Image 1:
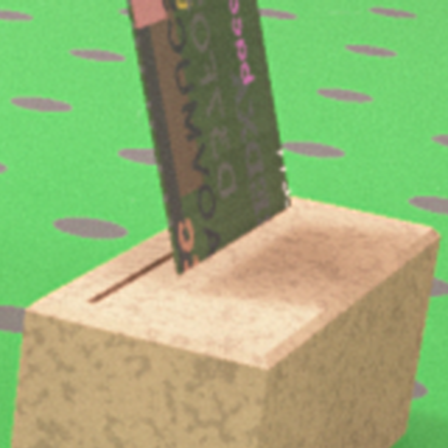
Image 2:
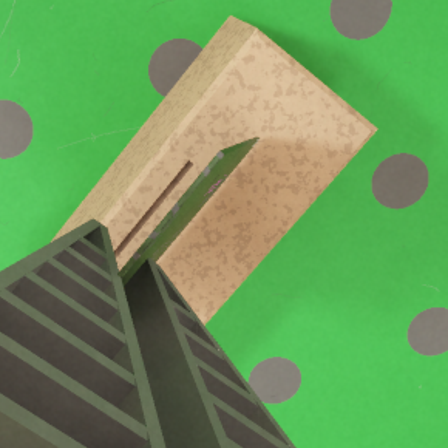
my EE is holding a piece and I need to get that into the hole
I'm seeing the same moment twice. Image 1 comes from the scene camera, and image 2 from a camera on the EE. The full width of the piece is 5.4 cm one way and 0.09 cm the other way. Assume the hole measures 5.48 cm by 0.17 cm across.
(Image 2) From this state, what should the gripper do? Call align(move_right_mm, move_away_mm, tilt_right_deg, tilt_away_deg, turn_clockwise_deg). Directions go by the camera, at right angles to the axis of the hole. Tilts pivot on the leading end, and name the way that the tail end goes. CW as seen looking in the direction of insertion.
align(-17.1, 3.5, 12, 15, 0)
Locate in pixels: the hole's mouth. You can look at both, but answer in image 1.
x=155, y=264
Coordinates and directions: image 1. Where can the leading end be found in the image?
x=237, y=239
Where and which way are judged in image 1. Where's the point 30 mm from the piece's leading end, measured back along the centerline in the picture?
x=205, y=57
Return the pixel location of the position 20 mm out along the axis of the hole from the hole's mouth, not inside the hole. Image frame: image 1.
x=171, y=142
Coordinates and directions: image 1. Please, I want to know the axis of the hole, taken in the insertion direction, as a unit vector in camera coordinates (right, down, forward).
[-0.12, 0.89, 0.43]
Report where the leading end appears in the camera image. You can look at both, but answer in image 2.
x=187, y=222
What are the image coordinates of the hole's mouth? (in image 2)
x=122, y=245
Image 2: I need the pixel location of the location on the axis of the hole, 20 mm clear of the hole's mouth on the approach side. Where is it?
x=125, y=276
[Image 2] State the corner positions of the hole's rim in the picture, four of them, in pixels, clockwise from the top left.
x=187, y=162, x=192, y=166, x=62, y=323, x=57, y=319
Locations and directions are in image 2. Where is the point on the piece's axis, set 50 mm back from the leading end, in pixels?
x=148, y=256
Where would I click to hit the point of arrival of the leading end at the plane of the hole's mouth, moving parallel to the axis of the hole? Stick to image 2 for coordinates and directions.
x=186, y=218
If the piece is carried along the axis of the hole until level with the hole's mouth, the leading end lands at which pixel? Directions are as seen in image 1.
x=235, y=255
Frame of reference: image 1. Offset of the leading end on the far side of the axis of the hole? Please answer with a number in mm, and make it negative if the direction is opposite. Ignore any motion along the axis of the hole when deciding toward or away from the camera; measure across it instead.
12
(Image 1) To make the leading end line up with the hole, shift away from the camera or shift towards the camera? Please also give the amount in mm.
towards, 12 mm
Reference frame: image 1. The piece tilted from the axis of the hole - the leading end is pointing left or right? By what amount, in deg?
right, 17.9°
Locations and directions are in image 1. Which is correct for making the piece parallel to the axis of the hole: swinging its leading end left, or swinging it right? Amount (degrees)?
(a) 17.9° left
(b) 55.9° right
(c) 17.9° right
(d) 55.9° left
a
